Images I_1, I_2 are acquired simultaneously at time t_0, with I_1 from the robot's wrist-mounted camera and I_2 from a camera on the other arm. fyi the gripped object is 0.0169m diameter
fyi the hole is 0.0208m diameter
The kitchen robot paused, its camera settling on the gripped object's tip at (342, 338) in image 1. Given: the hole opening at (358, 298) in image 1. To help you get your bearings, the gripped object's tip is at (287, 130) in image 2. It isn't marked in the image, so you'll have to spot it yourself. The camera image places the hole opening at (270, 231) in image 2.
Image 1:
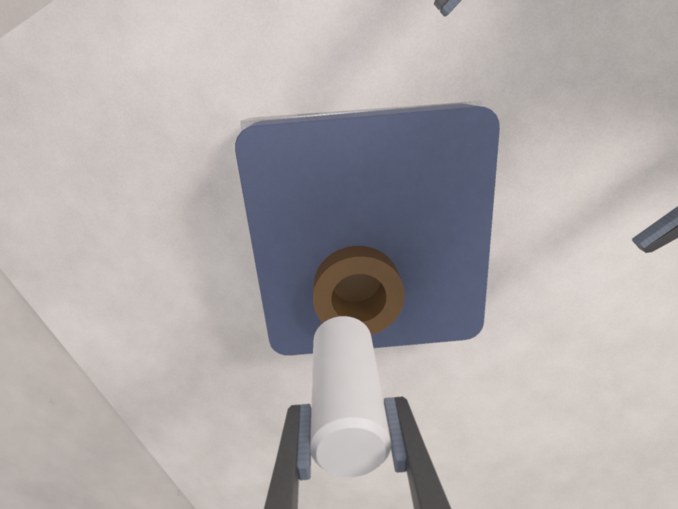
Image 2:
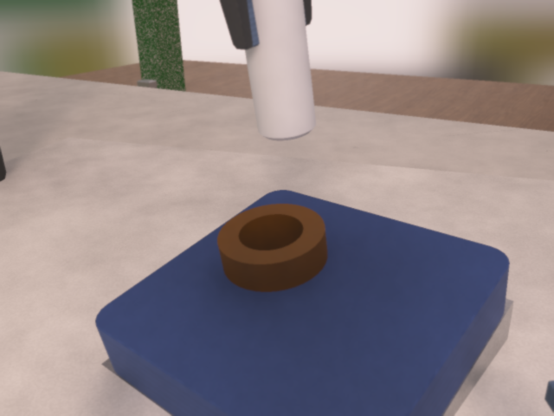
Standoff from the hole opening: 32.6 mm
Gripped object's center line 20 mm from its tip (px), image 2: (278, 61)
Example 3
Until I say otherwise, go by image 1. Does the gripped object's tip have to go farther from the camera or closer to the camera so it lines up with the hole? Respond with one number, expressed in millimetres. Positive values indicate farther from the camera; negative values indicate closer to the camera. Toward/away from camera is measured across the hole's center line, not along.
6.4
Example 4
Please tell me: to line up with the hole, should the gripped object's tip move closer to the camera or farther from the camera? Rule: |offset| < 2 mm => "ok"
Farther
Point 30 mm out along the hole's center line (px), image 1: (367, 347)
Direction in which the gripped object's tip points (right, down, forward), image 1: [-0.04, -0.40, 0.91]
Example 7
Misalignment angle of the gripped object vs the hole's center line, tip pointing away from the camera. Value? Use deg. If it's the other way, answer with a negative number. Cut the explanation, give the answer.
0
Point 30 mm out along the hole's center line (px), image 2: (256, 145)
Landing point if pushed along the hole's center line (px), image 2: (299, 225)
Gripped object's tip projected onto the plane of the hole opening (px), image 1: (338, 286)
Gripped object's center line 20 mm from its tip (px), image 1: (346, 386)
